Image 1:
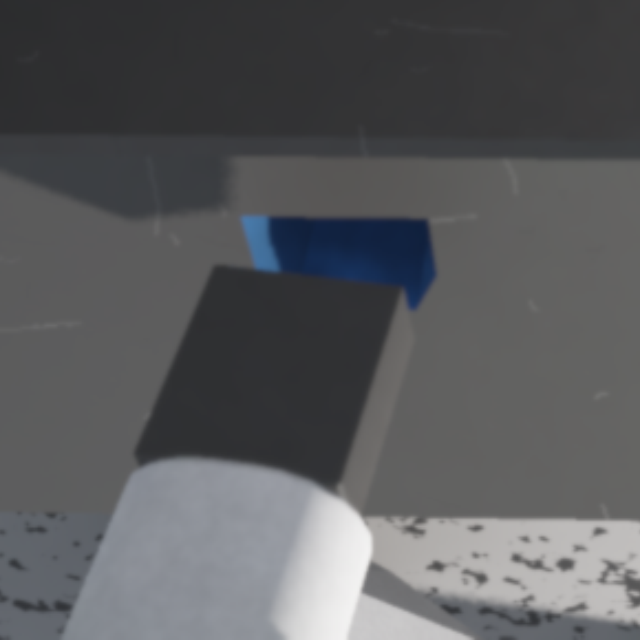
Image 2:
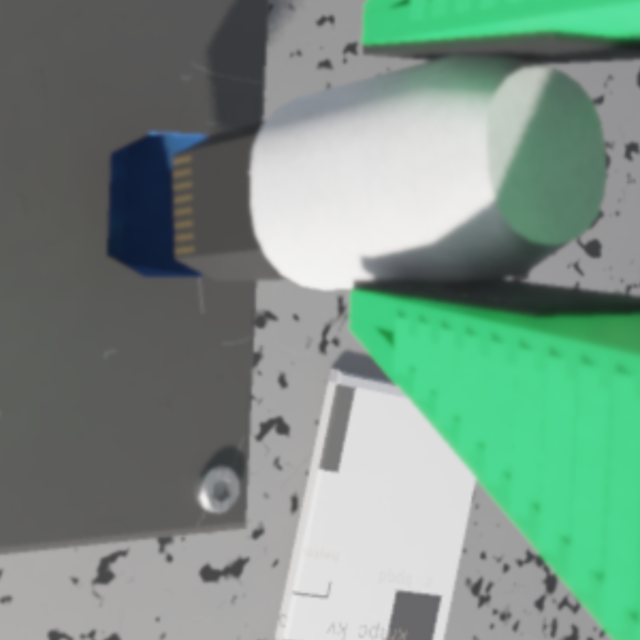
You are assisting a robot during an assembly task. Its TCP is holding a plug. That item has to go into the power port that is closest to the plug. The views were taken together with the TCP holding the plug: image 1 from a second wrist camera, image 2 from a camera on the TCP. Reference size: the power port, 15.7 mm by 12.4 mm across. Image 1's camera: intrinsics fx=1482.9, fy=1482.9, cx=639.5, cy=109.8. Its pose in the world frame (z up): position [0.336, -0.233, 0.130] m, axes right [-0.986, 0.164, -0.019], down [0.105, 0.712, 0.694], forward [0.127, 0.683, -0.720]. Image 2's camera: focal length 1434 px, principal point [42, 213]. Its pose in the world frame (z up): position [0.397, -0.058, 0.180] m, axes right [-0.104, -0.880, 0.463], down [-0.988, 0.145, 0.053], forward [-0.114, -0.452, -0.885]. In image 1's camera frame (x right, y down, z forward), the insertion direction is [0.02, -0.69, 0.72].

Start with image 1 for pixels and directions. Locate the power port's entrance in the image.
[345, 265]

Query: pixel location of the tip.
[321, 317]

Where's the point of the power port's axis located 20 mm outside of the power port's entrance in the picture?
[303, 465]

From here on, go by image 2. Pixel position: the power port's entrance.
[157, 205]

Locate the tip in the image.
[222, 207]

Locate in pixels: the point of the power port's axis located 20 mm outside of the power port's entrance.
[268, 215]

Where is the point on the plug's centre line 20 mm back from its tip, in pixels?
[336, 189]

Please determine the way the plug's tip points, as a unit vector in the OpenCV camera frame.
[-0.41, 0.08, 0.91]

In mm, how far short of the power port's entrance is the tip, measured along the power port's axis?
8 mm

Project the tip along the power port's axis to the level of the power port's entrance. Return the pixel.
[180, 204]

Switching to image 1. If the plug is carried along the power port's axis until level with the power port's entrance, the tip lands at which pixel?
[337, 242]

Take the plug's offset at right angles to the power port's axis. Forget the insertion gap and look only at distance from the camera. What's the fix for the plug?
Move it away from the camera.

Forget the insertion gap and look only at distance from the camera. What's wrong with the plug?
Too close to the camera.

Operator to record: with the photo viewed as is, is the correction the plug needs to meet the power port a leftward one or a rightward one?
Rightward

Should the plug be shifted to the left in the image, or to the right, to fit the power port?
It should be shifted to the right.

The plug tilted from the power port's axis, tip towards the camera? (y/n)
Yes

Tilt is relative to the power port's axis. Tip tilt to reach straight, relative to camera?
5.5° away from the camera.
